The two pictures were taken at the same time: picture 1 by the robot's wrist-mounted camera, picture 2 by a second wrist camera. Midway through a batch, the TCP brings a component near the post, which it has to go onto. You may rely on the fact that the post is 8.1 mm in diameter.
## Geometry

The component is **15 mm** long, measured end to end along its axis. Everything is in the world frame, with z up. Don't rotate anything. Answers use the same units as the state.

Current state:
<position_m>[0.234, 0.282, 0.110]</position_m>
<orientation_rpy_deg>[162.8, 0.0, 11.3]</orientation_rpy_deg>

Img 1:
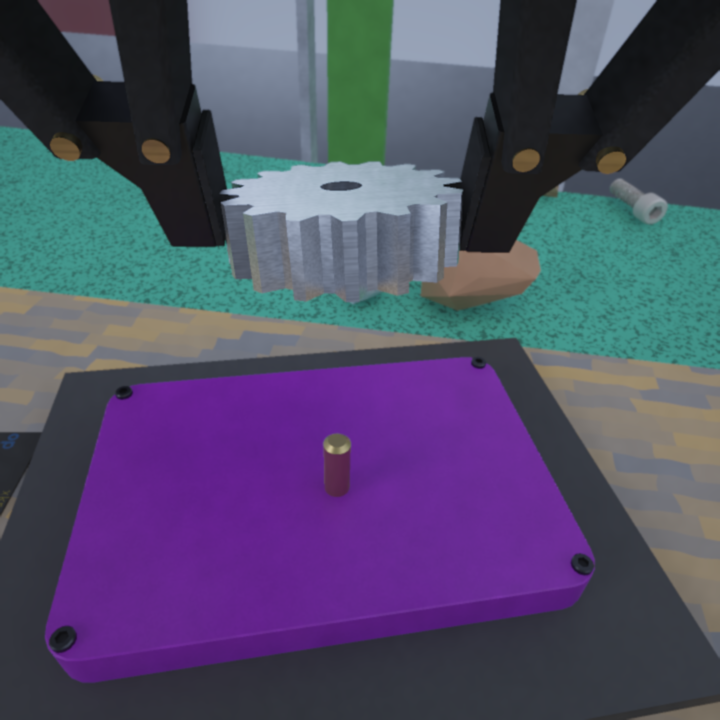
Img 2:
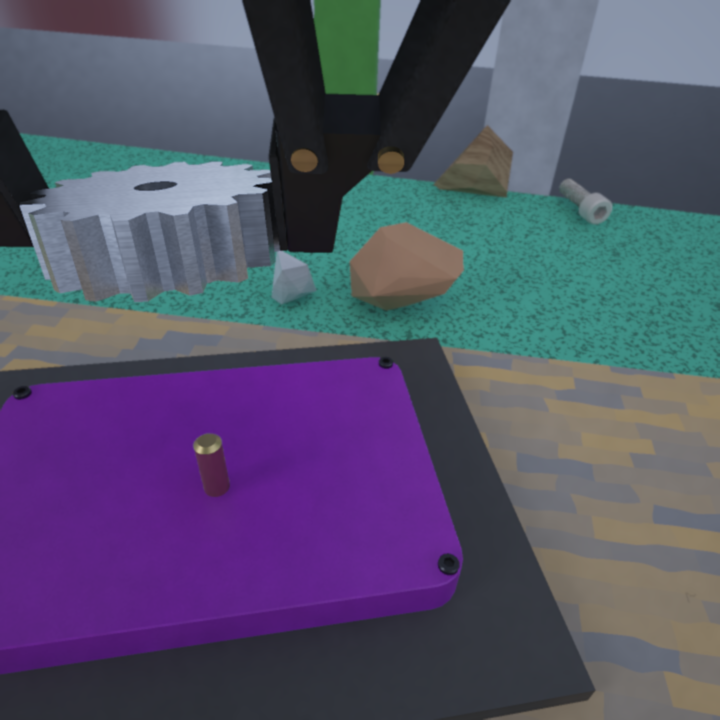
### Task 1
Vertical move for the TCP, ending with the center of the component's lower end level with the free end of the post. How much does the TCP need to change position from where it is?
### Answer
[0.000, 0.000, -0.062]
